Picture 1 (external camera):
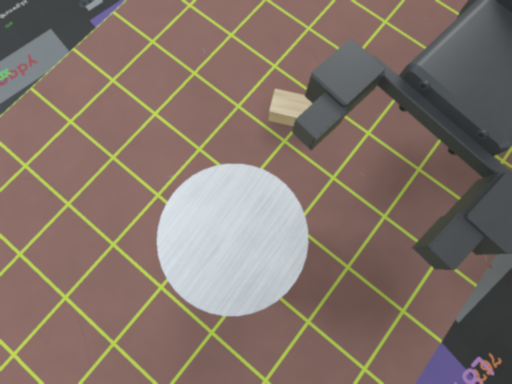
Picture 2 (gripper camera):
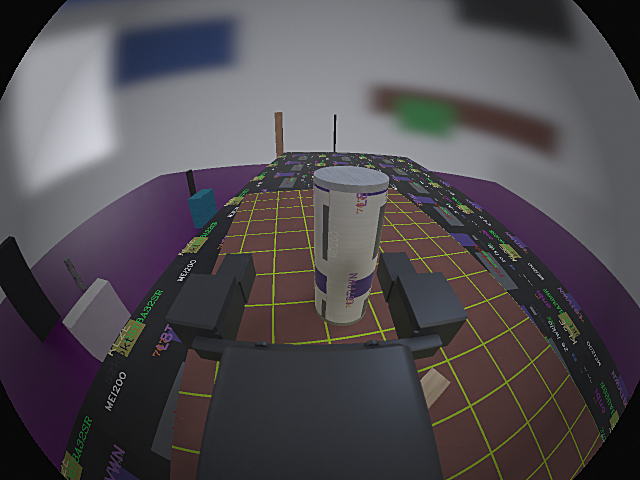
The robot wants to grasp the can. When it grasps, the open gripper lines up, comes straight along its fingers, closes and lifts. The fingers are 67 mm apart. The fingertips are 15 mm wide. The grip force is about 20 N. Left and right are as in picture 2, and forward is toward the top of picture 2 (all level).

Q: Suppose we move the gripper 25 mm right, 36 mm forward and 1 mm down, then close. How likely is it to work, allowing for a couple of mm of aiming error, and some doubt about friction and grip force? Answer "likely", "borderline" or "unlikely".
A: unlikely

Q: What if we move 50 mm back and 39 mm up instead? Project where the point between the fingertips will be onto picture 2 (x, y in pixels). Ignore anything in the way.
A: (312, 264)

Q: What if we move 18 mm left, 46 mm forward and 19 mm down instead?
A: (292, 245)

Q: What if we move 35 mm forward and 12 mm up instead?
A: (316, 215)

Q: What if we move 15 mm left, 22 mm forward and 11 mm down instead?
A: (293, 255)

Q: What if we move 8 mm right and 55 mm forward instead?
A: (327, 217)

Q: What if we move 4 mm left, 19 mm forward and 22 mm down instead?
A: (310, 273)

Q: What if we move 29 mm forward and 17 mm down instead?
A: (316, 257)
